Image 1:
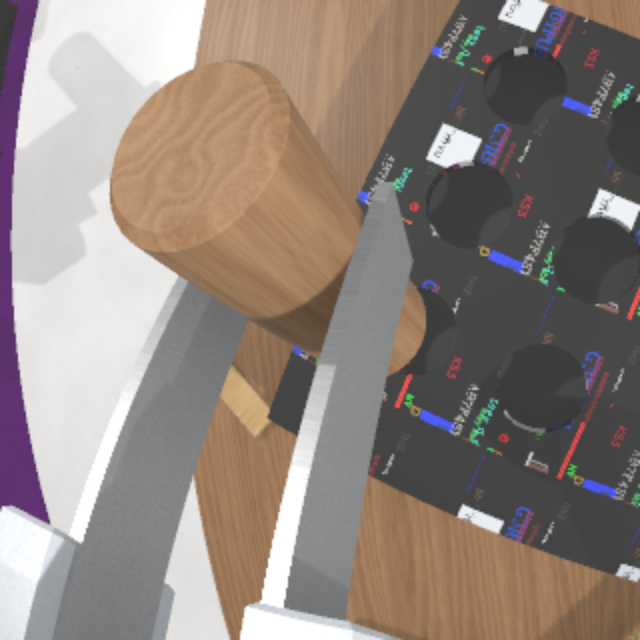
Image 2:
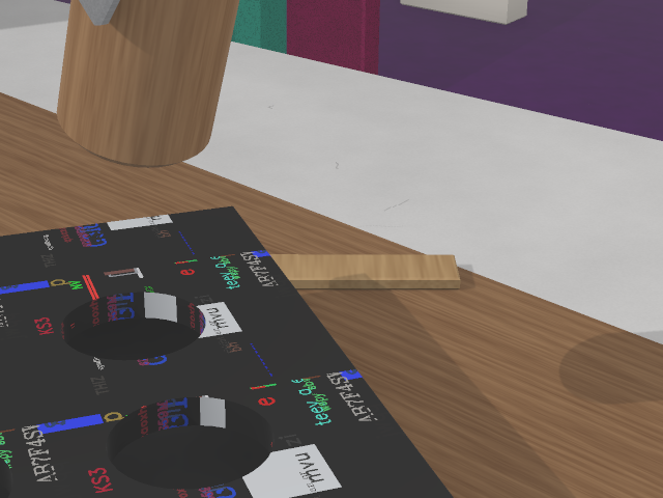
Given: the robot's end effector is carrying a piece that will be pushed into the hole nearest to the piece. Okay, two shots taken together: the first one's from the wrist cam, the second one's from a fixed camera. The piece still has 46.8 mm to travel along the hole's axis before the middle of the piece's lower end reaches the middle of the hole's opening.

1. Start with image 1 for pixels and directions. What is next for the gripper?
Tilt the piece's rear end 17 degrees toward the bottom of the picture, pivoting on its leading end. Shift the piece 4 mm toward the bottom of the picture. Then push it straight in.
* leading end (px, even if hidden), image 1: (372, 324)
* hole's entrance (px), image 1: (412, 330)
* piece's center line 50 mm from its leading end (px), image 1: (296, 254)
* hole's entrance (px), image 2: (133, 324)
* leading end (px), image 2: (133, 128)
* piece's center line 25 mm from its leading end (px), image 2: (151, 21)
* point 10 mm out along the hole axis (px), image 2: (131, 284)
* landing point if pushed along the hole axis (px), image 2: (144, 330)
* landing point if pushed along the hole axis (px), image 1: (412, 320)

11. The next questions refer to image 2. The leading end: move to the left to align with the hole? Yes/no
yes

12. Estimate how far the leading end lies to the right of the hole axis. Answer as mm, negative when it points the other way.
2
